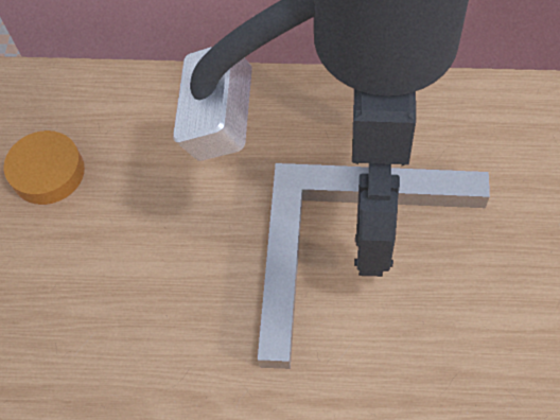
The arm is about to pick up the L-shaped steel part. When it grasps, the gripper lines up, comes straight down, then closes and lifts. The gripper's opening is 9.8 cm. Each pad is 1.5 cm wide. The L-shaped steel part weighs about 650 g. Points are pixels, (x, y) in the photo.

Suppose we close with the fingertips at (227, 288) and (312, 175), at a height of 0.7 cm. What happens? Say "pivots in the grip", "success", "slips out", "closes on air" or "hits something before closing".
hits something before closing
